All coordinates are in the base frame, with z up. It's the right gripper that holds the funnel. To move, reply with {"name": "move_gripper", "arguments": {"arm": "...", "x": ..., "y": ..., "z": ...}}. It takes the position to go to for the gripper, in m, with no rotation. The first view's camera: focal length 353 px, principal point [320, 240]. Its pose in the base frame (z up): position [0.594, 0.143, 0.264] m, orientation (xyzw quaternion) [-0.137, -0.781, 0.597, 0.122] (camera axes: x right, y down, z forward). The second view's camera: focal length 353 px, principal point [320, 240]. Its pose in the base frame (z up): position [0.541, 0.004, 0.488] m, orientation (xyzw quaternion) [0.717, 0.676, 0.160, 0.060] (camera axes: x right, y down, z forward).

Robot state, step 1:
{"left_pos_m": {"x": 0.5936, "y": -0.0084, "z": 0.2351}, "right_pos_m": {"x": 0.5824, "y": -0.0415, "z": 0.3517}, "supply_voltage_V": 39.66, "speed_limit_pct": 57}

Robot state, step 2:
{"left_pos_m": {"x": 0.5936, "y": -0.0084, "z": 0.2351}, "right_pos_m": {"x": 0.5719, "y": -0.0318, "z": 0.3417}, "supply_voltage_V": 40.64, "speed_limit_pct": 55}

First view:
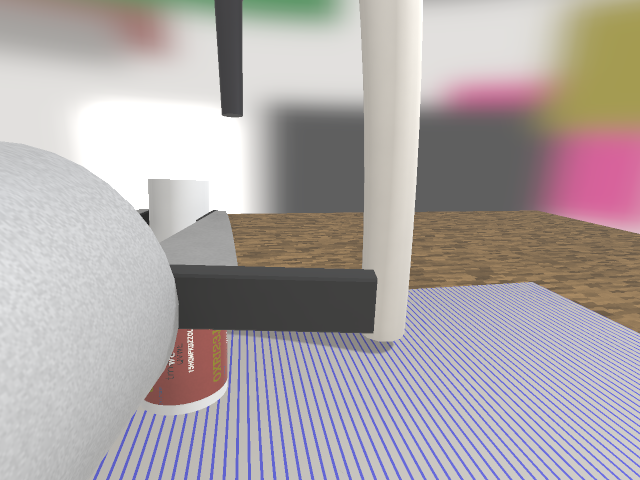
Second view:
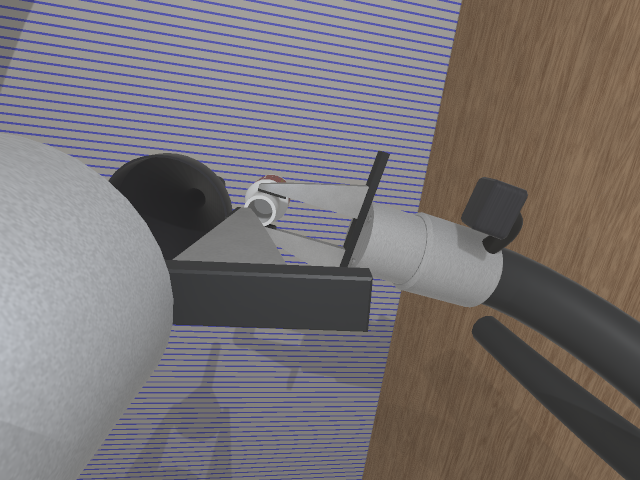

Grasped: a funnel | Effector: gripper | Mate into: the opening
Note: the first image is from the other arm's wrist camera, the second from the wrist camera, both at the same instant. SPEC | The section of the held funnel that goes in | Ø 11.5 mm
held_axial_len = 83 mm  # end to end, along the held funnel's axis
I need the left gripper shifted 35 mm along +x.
{"name": "move_gripper", "arguments": {"arm": "left", "x": 0.6286, "y": -0.0084, "z": 0.2351}}

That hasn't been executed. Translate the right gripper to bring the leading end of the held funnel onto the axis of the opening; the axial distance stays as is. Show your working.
Now at {"x": 0.5719, "y": -0.0318, "z": 0.3417}
Move by {"x": 0.0226, "y": 0.0186, "z": 0.0032}
x: 0.5719 + 0.0226 = 0.5945
y: -0.0318 + 0.0186 = -0.0132
z: 0.3417 + 0.0032 = 0.3449
=> {"name": "move_gripper", "arguments": {"arm": "right", "x": 0.5945, "y": -0.0132, "z": 0.3449}}
